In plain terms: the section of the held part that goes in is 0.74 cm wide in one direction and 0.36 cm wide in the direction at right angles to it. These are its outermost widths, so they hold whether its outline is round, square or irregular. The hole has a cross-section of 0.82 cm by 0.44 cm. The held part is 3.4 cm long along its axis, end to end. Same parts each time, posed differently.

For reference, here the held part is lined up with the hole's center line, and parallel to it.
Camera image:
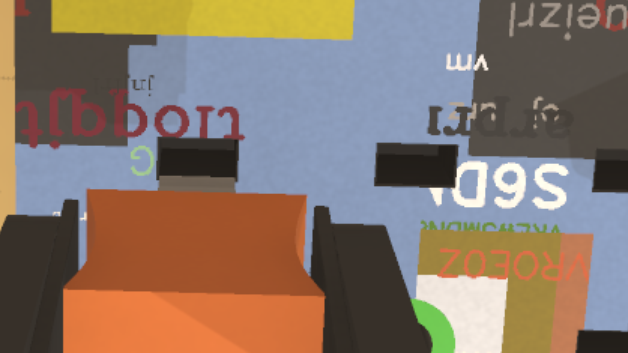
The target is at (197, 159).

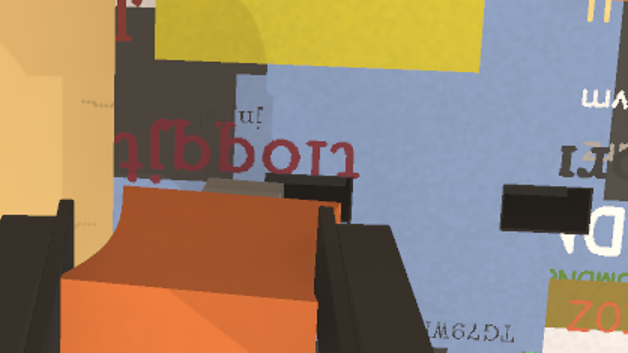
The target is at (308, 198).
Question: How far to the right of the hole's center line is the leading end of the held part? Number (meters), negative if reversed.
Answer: -0.0061
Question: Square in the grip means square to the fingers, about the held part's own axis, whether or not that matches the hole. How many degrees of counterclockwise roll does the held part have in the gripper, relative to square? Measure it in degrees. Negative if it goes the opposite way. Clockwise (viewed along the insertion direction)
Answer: 0
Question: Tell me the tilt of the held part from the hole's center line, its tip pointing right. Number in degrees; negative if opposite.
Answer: 6
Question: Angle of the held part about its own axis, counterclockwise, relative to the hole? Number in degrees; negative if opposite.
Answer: 0
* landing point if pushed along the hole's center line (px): (246, 195)

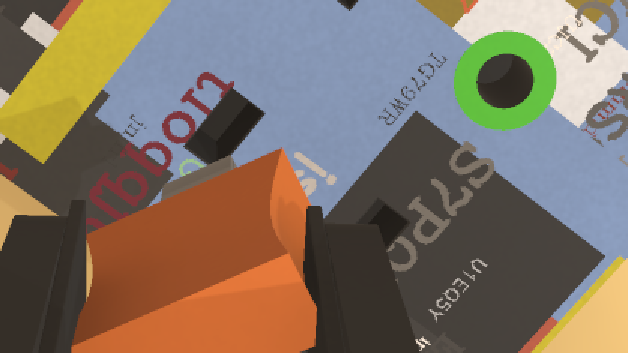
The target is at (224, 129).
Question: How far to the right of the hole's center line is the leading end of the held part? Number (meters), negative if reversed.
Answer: -0.0021
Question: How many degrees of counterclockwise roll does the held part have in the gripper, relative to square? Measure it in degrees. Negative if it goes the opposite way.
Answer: 28
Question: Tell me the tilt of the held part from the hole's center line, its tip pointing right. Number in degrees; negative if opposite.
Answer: 2
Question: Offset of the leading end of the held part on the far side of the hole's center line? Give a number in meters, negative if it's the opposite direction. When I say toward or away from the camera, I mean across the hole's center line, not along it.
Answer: 0.0004
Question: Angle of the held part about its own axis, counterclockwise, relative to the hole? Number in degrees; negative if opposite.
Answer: -26
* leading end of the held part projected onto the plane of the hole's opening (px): (205, 133)

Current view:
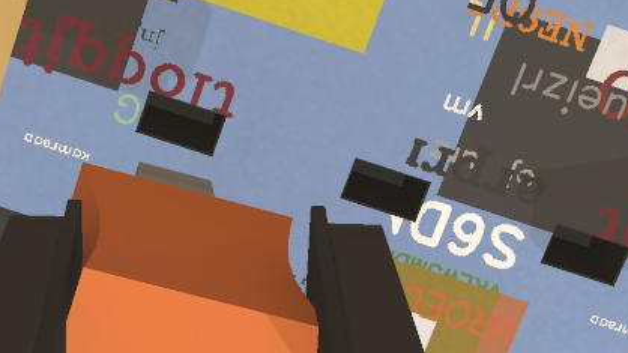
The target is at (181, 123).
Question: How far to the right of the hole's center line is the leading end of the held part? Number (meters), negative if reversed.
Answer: -0.0006
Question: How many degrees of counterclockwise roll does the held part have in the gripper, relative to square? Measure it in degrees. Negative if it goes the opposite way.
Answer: -16
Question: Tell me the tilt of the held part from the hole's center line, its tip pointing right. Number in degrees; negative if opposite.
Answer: -5
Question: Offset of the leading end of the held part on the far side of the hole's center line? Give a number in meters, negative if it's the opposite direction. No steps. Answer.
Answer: 0.0028
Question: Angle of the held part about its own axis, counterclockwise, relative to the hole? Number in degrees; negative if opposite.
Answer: 1
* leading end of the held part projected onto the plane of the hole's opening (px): (173, 148)

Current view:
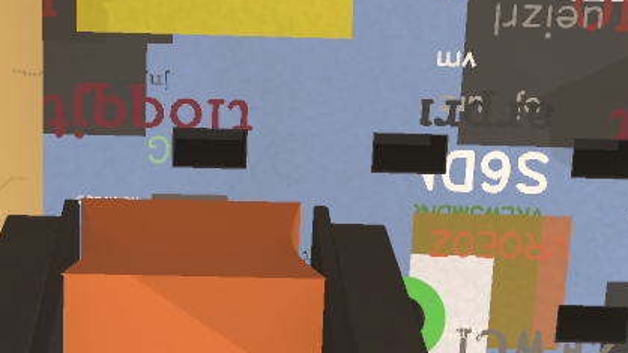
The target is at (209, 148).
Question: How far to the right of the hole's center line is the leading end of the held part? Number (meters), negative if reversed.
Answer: -0.0021
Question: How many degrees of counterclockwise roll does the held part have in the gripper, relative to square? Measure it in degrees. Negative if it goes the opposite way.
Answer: 0
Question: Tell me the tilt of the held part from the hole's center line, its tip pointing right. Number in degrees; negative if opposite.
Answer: -1
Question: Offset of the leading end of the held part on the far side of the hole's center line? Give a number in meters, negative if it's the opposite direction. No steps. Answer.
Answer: -0.0011
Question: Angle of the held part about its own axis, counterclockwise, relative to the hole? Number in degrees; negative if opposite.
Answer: 0
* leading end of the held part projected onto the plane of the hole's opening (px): (192, 138)

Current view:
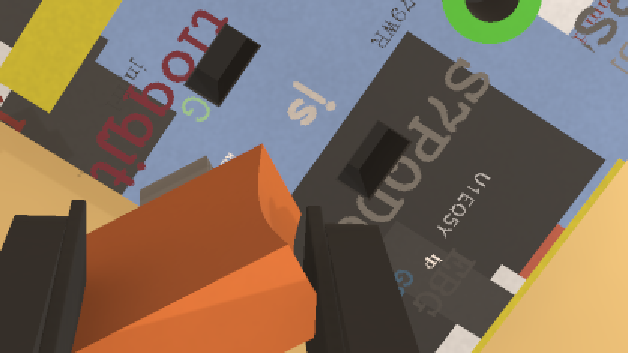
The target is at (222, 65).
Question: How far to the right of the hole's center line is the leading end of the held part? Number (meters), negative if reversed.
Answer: -0.0042
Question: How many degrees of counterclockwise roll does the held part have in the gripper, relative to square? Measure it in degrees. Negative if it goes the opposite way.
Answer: 30
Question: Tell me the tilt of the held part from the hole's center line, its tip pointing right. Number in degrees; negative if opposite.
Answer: -3
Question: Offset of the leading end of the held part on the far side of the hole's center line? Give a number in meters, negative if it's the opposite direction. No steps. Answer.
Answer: 0.0066
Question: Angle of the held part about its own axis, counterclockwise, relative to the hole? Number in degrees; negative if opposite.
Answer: -29
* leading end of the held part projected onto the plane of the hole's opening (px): (184, 121)

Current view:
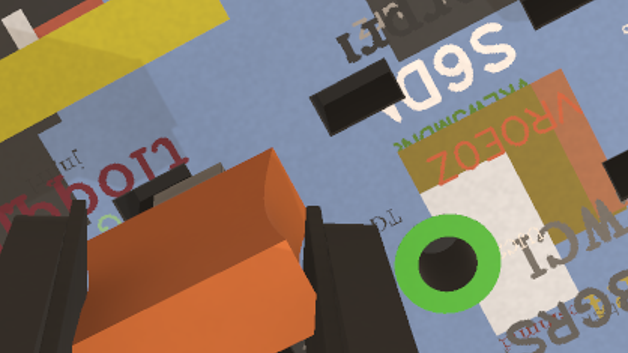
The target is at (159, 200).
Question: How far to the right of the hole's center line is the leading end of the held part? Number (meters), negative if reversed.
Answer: 0.0037
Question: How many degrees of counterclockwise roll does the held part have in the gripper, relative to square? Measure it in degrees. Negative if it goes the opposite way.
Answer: 30
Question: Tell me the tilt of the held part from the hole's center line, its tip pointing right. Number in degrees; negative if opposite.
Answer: 0
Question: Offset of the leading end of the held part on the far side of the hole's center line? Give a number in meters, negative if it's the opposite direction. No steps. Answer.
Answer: -0.0036
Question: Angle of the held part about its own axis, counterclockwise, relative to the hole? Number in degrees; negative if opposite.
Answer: -1
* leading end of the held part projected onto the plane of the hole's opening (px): (196, 170)
